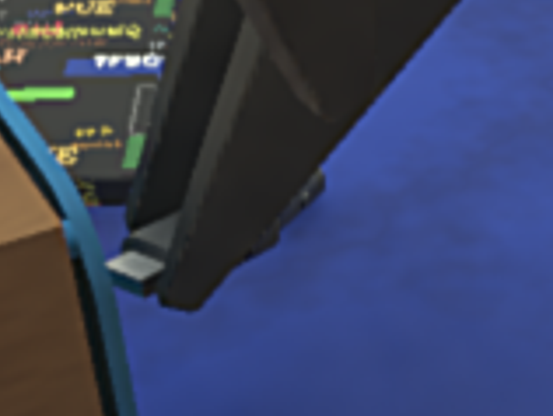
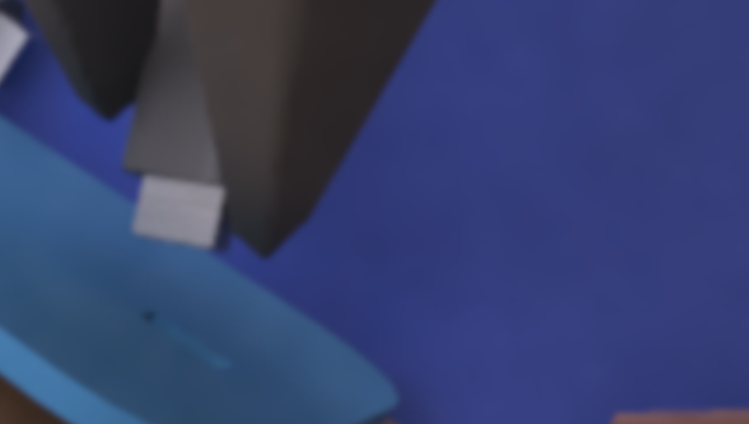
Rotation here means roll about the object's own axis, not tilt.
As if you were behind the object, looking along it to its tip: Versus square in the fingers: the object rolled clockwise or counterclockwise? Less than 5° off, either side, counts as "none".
Clockwise
